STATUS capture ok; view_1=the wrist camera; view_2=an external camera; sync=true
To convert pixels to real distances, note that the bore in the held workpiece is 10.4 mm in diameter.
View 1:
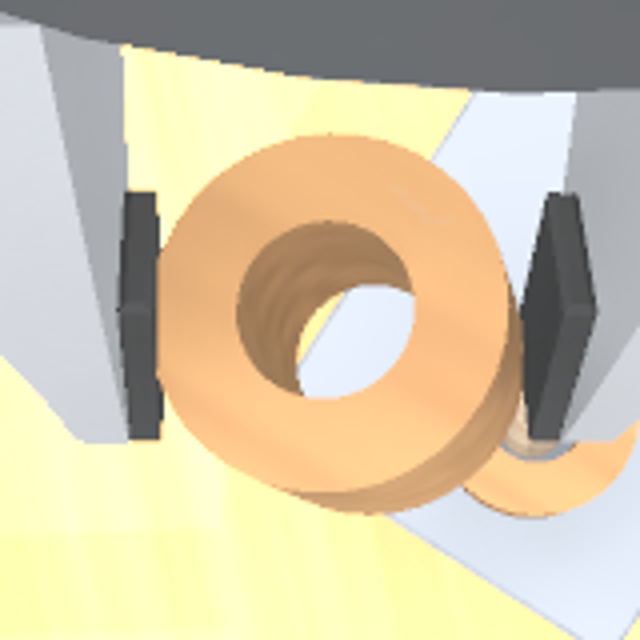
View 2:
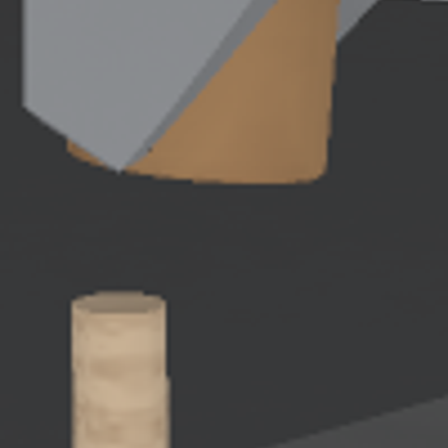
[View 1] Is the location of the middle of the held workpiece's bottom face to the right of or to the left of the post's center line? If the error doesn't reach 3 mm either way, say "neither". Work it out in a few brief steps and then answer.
Lower end at (371, 360), post at (561, 358)
Gap along the axis ≈ 9.0 mm
Pushed straight on, it lands at (379, 374)
Its miss has a component of 181.6 px left
Scale that way ≈ 13.66 px/mm
Offset = 181.6 / 13.66 = 13.3 mm
=> left

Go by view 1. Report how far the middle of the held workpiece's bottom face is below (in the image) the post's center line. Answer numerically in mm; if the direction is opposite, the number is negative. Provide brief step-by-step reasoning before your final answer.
Lower end at (371, 360), post at (561, 358)
Gap along the axis ≈ 9.0 mm
Pushed straight on, it lands at (379, 374)
Its miss has a component of 13.4 px toward the bottom of the picture
Scale that way ≈ 13.62 px/mm
Offset = 13.4 / 13.62 = 1.0 mm
=> 1.0

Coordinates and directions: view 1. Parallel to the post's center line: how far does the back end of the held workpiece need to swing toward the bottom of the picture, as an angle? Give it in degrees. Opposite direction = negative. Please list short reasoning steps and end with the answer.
Lower end at (371, 360)
10 mm back along its center line: (346, 332)
If it were straight, that would be at (361, 341)
The difference has a component of 8.7 px toward the top of the picture
At about 16.12 px/mm, that's 8.7 / 16.12 = 0.5 mm
Its back end leans asin(0.5 / 10) = 3° that way, so its lower end points toward the bottom of the picture
=> 3

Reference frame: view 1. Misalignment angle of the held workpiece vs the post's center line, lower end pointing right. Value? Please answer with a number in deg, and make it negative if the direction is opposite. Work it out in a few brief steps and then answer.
Lower end at (371, 360)
10 mm back along its center line: (346, 332)
If it were straight, that would be at (361, 341)
The difference has a component of 14.7 px left
At about 16.2 px/mm, that's 14.7 / 16.2 = 0.9 mm
Its back end leans asin(0.9 / 10) = 5° that way, so its lower end points right
=> 5

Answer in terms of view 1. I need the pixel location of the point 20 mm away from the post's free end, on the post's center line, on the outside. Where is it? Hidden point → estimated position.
(578, 319)

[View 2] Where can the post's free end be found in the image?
(118, 303)

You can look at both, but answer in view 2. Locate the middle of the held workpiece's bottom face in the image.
(195, 162)

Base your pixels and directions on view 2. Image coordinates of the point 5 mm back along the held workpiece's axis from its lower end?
(200, 101)

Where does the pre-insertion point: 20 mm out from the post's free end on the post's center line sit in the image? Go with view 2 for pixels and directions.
(115, 52)

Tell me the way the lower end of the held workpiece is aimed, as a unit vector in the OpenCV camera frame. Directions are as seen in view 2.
[-0.08, 1.00, 0.03]

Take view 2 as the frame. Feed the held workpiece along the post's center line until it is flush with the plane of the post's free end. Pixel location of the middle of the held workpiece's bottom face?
(196, 270)

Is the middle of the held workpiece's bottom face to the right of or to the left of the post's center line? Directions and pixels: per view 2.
right

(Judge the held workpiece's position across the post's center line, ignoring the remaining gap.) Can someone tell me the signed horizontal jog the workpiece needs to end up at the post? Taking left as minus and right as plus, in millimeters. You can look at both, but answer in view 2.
-6.3 mm
